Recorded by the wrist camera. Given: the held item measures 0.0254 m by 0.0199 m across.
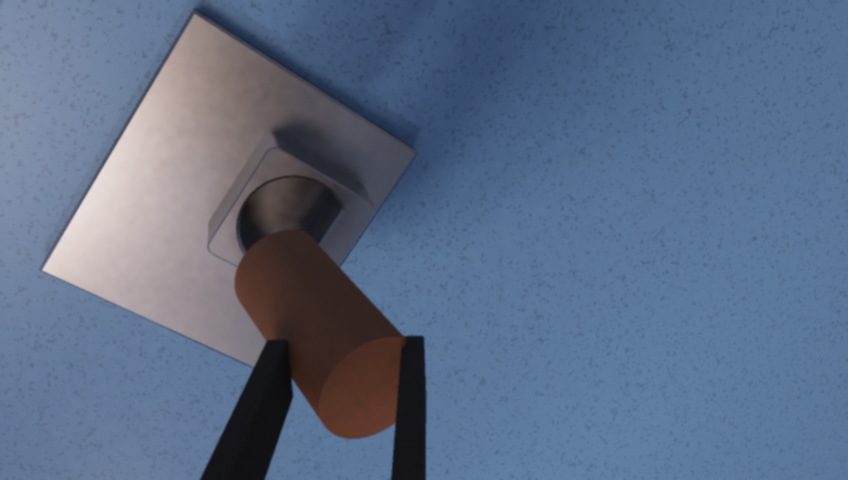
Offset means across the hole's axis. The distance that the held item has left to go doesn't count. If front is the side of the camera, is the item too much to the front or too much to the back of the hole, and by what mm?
Too much to the back, 6.0 mm.
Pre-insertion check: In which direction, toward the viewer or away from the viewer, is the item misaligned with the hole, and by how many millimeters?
Away from the viewer, 6.0 mm
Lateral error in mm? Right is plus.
-5.0 mm
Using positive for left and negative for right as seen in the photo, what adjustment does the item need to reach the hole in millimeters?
-5.0 mm
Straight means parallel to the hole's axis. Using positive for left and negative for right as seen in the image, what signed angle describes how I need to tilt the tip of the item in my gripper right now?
-16°
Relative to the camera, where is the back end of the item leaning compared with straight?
Away from the camera
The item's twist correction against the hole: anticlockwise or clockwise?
The twist correction is clockwise.
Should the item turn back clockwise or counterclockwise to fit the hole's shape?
clockwise
